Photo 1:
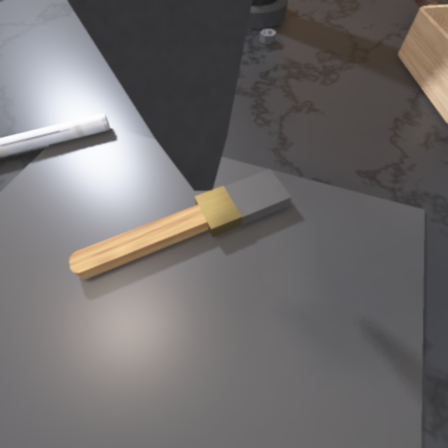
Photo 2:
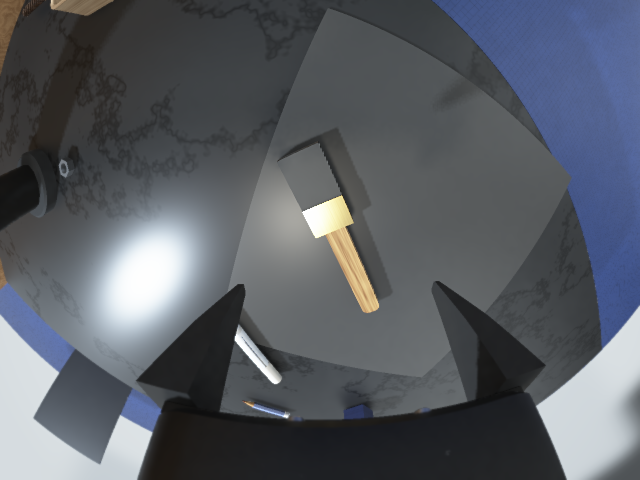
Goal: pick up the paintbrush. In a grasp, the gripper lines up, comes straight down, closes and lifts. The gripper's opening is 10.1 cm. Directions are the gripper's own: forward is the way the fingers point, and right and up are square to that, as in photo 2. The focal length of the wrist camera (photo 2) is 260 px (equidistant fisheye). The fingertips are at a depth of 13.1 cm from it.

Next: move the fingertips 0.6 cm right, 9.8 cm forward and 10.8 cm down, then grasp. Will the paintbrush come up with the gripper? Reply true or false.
false

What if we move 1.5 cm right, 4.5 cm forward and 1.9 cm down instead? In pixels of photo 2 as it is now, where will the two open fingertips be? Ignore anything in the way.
[285, 269] and [424, 267]

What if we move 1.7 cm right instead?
[275, 288] and [458, 283]
